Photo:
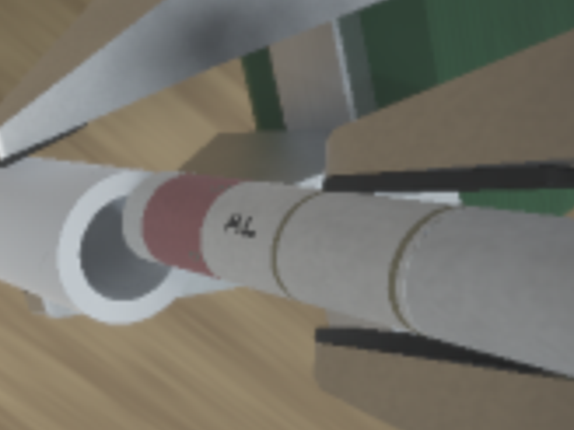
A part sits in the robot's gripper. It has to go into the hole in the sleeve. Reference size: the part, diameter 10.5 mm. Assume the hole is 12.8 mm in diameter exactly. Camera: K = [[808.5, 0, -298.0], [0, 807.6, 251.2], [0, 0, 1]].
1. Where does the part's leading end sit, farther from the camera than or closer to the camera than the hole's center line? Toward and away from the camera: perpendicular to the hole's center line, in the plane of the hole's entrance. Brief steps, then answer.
Tip at [160, 216], hole at [129, 248]
Gap along the axis ≈ 0.2 mm
Pushed straight in, it lands at [159, 215]
Its miss has a component of 19.1 px farther from the camera
Scale that way ≈ 7.54 px/mm
Offset = 19.1 / 7.54 = 2.5 mm
Final answer: Farther

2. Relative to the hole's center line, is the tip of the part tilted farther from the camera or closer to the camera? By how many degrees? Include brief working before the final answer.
Tip at [160, 216]
30 mm back along its center line: [427, 267]
If it were straight, that would be at [427, 267]
The difference has a component of 0.0 px farther from the camera
At about 10.11 px/mm, that's 0.0 / 10.11 = 0.0 mm
Its rear end leans asin(0.0 / 30) = 0° that way
Final answer: 0 degrees

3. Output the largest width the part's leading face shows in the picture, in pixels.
89

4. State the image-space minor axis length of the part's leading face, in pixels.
75

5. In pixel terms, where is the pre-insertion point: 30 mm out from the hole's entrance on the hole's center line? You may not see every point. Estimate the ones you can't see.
[381, 314]
